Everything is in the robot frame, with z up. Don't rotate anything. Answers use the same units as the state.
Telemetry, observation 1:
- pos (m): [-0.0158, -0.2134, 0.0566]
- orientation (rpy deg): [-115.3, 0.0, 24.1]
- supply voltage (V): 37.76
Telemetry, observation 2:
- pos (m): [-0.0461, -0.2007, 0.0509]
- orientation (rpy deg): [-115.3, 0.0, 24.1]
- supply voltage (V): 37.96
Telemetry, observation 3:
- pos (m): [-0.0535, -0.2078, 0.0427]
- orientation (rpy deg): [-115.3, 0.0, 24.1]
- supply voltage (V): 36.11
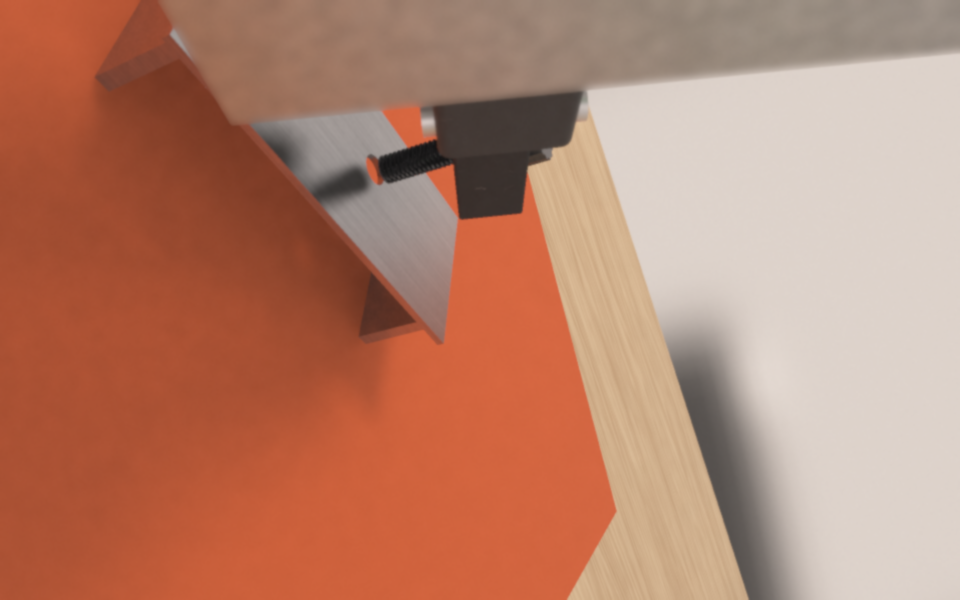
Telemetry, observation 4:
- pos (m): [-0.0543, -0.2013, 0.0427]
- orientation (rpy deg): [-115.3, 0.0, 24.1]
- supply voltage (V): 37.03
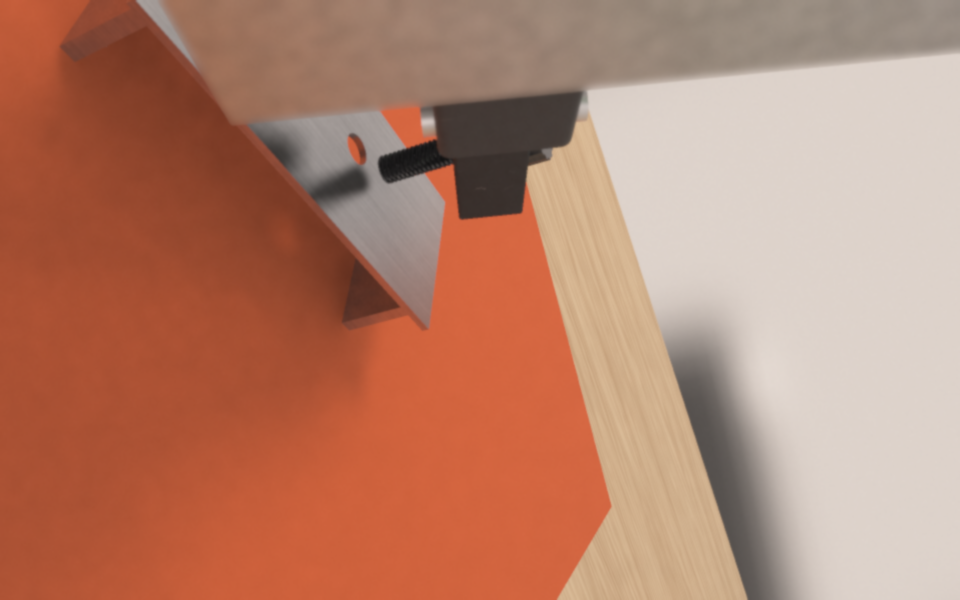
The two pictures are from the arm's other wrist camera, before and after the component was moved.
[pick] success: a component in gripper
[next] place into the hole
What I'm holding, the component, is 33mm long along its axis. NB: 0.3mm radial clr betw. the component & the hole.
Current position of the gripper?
[-0.0543, -0.2013, 0.0427]
